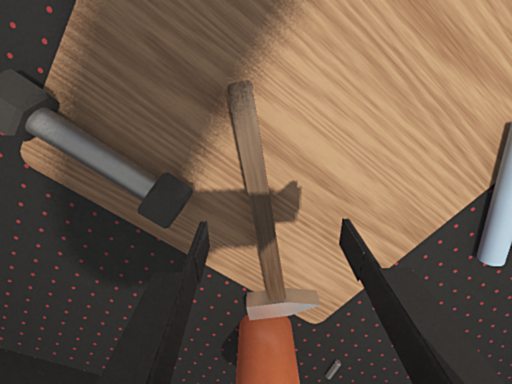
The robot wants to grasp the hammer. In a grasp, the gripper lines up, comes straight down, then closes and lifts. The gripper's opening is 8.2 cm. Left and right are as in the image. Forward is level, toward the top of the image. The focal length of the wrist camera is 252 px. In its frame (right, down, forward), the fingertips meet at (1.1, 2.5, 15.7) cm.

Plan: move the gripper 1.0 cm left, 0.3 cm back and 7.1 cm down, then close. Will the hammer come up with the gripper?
No

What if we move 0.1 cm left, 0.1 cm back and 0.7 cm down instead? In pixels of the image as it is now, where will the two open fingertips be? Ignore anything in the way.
(209, 229) and (336, 227)

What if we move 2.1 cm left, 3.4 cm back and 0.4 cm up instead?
(180, 280) and (303, 278)
